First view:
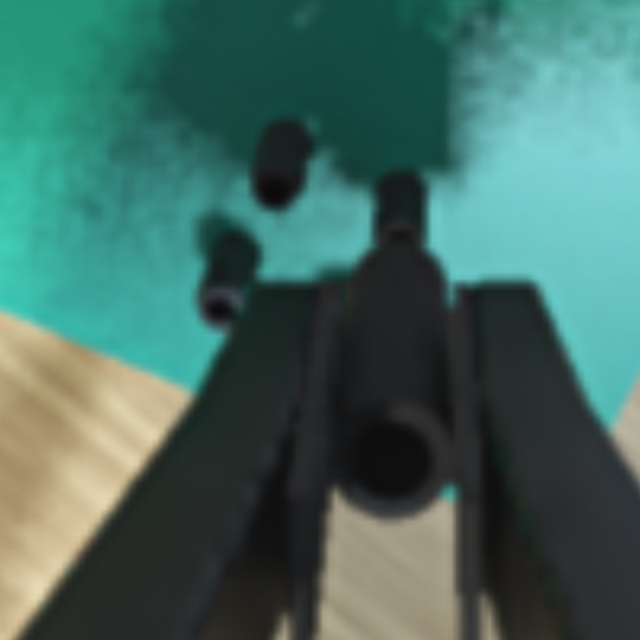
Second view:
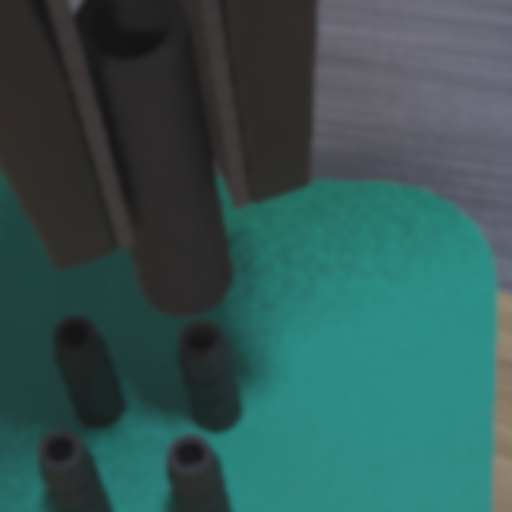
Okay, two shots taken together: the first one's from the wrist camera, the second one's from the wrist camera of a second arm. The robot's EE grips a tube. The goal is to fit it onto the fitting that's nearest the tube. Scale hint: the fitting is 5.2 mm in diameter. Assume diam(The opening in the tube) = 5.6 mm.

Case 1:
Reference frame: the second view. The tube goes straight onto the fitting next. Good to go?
Yes. It's lined up and straight, so push it straight on.
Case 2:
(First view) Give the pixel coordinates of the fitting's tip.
(399, 244)
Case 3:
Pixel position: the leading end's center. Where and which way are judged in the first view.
(398, 286)
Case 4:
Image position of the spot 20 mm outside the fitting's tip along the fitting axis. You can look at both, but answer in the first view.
(396, 321)
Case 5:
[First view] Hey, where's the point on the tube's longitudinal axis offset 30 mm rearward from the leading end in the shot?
(392, 428)
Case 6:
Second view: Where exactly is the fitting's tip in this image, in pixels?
(200, 338)
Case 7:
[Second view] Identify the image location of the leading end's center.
(186, 277)
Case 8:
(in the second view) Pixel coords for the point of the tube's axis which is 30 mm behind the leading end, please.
(139, 72)
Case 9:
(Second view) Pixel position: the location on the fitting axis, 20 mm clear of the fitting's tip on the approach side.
(175, 226)
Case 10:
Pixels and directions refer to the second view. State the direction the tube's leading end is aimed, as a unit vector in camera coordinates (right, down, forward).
[0.02, 0.39, 0.92]
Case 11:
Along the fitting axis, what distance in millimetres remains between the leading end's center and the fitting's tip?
11.6 mm
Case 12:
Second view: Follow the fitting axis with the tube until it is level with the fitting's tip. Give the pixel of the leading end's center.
(201, 339)
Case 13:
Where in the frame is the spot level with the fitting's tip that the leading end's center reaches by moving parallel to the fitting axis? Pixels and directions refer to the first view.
(399, 244)
